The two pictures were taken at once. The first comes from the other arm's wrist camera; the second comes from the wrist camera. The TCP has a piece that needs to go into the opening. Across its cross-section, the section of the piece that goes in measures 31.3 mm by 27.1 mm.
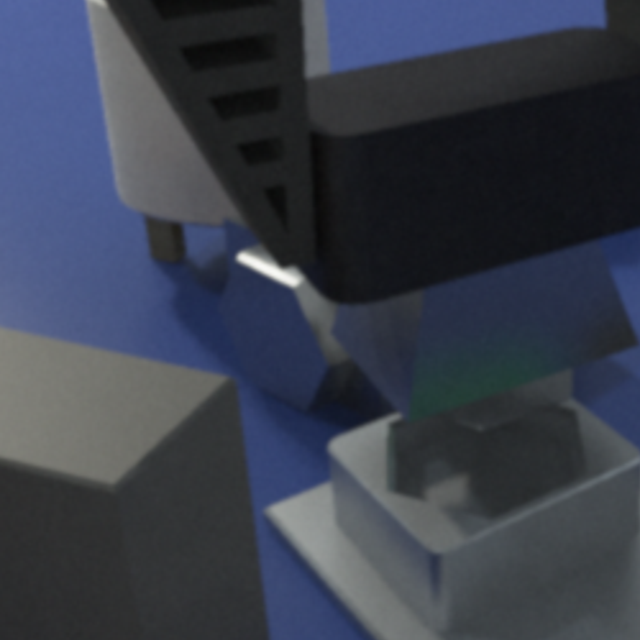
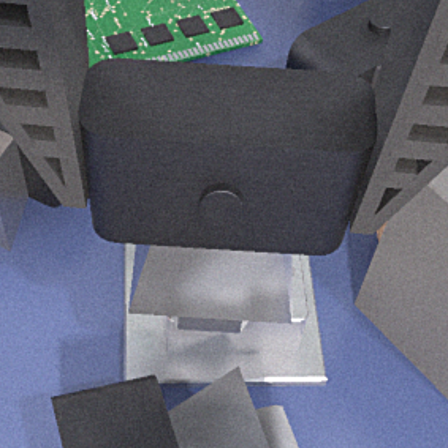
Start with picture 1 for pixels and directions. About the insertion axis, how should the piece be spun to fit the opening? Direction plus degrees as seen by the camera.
CCW 5°

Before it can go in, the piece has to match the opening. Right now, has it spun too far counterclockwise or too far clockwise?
clockwise

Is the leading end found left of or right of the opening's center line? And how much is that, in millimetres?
0.5 mm right

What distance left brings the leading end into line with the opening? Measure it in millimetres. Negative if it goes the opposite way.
0.5

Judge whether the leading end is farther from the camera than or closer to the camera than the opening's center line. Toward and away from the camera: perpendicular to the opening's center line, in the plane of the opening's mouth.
farther

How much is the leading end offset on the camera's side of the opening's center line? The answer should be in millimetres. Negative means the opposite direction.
-13.0
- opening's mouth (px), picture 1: (485, 448)
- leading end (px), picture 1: (486, 375)
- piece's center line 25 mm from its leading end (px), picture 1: (481, 237)
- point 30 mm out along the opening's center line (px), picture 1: (479, 278)
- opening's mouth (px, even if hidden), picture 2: (234, 271)
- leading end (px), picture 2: (210, 291)
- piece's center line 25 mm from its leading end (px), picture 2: (218, 214)
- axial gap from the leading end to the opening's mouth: 4.7 mm
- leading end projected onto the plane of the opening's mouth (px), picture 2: (209, 303)
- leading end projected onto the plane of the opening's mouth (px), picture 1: (487, 400)

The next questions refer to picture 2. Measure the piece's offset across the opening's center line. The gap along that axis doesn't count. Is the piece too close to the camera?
Yes.

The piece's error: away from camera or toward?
Toward the camera.
